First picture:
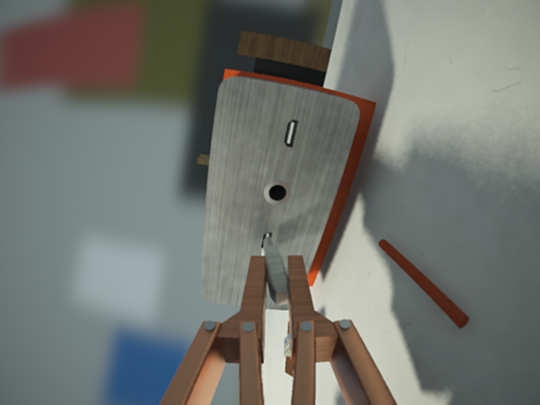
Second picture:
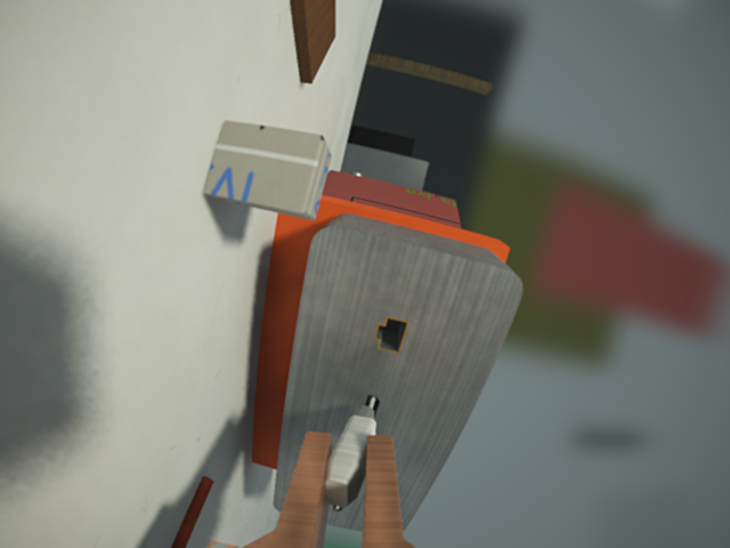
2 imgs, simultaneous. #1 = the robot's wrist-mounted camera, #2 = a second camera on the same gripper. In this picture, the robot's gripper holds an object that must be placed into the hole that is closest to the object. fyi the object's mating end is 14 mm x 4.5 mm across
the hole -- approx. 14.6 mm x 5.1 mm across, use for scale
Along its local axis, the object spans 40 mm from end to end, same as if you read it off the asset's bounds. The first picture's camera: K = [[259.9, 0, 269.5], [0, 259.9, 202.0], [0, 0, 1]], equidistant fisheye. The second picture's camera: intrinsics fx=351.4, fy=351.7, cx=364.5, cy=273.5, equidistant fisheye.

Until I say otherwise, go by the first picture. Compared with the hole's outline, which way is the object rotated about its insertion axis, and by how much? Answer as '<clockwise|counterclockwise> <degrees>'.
counterclockwise 12

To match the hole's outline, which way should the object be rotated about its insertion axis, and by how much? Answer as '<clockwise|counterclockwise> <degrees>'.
clockwise 12

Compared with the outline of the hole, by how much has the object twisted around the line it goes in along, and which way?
Anticlockwise, 12°.

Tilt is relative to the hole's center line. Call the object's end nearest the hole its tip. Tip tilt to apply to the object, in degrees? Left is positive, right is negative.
-9°

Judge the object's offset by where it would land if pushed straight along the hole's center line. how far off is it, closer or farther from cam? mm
closer, 1 mm

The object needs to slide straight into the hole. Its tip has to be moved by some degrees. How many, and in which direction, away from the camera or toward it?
5 degrees, away from the camera.

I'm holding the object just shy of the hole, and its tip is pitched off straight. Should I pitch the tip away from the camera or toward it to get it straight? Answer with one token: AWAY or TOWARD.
AWAY

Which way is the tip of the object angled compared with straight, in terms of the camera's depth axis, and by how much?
Toward the camera, 5°
